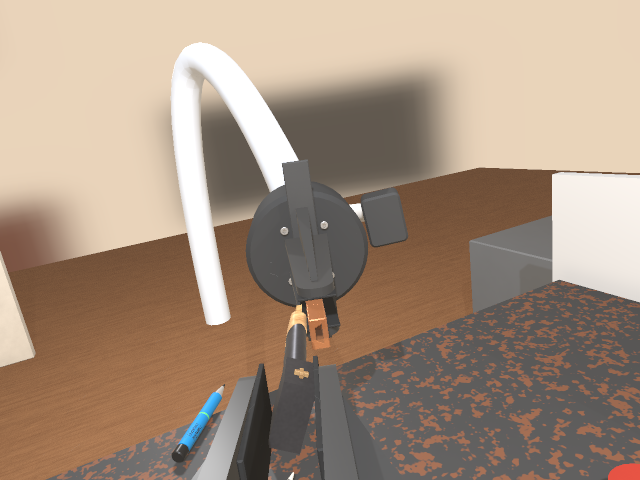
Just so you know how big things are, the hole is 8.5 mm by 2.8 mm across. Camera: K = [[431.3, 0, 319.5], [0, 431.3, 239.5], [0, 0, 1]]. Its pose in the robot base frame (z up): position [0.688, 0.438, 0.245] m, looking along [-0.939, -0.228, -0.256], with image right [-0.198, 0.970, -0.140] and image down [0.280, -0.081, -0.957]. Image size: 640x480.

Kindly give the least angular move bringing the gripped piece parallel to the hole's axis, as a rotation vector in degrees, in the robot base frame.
[-2, 6, 2]

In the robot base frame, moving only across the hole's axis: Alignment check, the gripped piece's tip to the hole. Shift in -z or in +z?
-z

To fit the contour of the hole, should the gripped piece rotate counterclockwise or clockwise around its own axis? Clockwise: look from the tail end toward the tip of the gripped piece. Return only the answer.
Counterclockwise

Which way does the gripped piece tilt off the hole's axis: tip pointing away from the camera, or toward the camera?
Away

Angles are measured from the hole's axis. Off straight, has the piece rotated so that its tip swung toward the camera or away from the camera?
Away from the camera

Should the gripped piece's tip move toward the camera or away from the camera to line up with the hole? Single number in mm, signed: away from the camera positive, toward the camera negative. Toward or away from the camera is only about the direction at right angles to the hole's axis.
11.6

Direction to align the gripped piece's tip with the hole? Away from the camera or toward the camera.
Away

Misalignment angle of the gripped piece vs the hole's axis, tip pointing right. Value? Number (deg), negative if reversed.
2
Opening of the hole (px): (319, 334)
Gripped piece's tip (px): (297, 312)
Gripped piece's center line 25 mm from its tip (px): (296, 337)
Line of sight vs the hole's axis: 28°
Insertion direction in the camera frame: [-0.08, -0.26, 0.96]
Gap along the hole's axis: 1.7 mm
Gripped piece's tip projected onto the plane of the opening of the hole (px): (297, 310)
